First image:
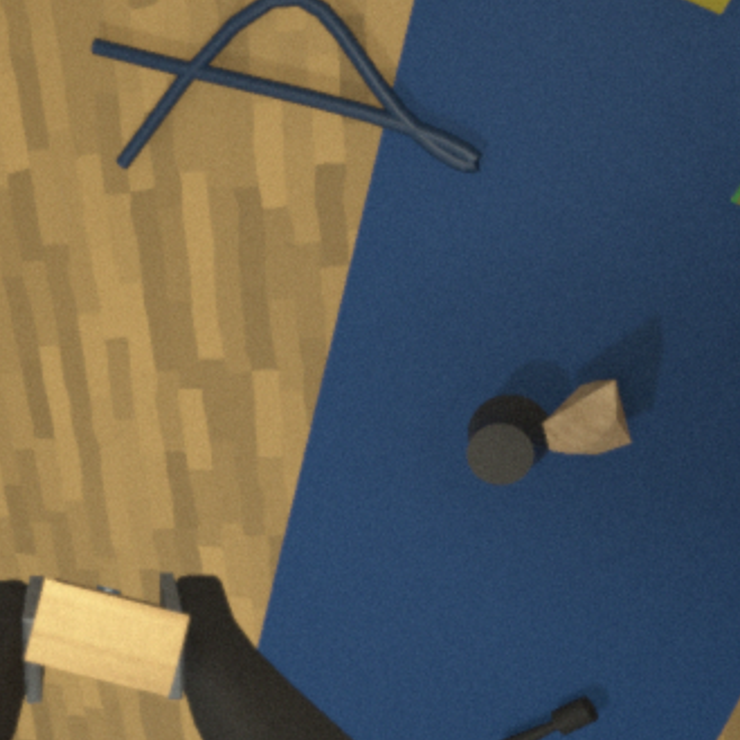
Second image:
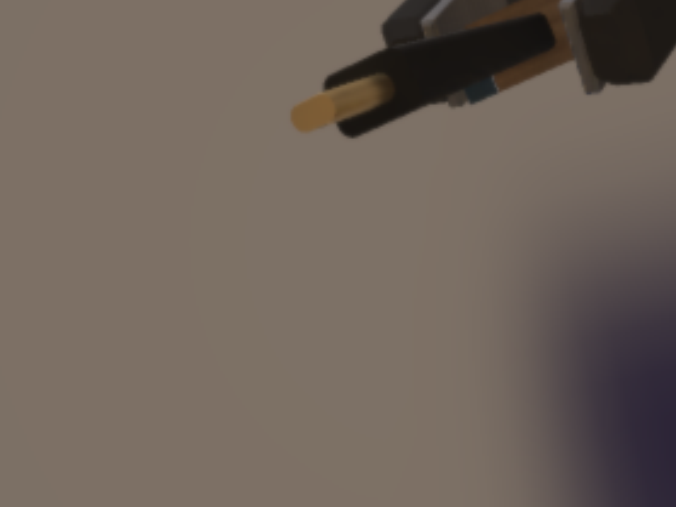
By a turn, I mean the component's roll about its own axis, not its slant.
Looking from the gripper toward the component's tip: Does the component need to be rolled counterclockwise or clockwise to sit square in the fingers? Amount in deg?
counterclockwise, 15.9°
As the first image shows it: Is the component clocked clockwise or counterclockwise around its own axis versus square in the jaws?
clockwise
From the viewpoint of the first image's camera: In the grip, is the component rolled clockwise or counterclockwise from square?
clockwise
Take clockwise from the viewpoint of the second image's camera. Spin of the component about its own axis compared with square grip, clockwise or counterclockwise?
counterclockwise
